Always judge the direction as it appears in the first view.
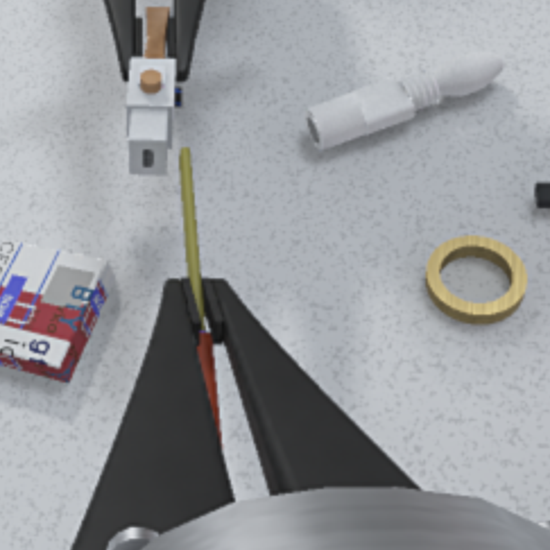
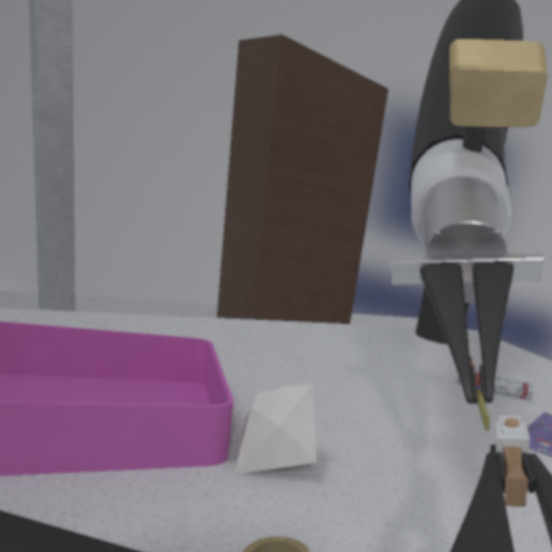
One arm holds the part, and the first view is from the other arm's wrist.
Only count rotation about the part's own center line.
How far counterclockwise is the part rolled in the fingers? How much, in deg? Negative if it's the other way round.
0

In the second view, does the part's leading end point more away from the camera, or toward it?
away
